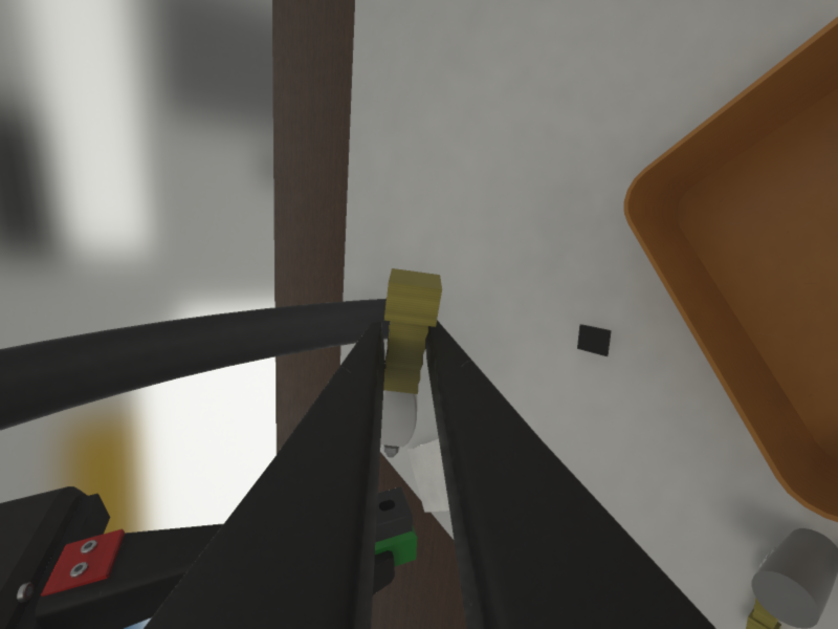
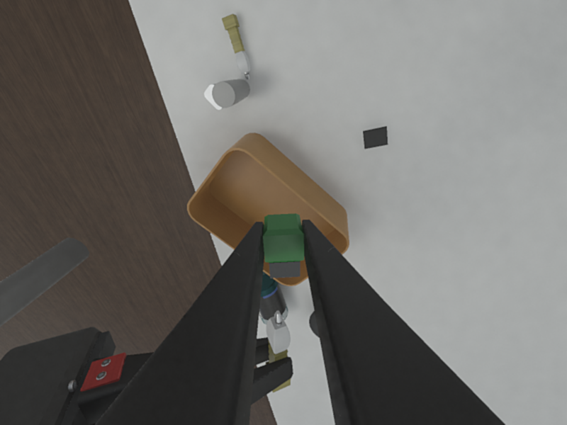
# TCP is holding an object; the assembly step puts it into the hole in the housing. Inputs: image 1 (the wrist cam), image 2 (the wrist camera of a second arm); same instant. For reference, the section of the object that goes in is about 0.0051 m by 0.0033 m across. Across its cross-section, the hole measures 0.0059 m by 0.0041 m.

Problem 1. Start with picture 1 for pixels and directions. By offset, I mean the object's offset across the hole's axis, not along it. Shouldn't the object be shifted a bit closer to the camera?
No

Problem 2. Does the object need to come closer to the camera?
No.

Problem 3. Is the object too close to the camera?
Yes.

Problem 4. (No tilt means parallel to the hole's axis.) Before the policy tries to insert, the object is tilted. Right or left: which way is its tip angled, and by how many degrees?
Left, 6 degrees

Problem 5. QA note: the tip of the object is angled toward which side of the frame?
Left

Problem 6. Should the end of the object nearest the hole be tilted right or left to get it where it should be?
right

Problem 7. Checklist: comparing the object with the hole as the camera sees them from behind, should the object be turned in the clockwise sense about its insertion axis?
No

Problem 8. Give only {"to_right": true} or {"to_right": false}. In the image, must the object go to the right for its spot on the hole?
{"to_right": false}

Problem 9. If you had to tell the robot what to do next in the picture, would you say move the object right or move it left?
I'd say move it left.
